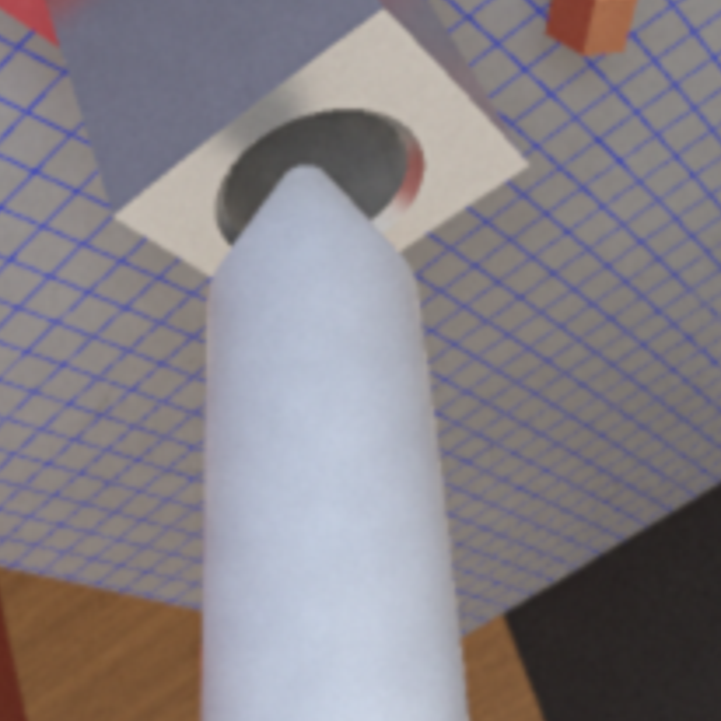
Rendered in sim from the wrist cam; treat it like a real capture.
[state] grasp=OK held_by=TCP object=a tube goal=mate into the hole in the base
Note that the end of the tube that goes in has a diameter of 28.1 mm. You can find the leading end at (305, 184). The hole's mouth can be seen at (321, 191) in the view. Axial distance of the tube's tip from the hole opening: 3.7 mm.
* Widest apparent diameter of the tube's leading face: 48 px
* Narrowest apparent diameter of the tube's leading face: 36 px
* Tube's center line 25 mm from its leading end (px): (312, 299)
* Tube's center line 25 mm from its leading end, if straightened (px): (360, 307)
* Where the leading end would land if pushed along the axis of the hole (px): (298, 167)
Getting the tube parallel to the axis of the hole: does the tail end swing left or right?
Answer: Right
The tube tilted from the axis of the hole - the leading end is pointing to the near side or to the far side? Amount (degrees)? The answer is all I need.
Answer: 11 degrees to the far side
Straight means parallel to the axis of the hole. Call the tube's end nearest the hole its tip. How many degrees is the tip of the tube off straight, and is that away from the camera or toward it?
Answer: 11°, away from the camera
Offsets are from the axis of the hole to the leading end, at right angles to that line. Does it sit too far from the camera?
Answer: No.
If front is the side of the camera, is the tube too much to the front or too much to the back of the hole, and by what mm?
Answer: Too much to the front, 7.0 mm.
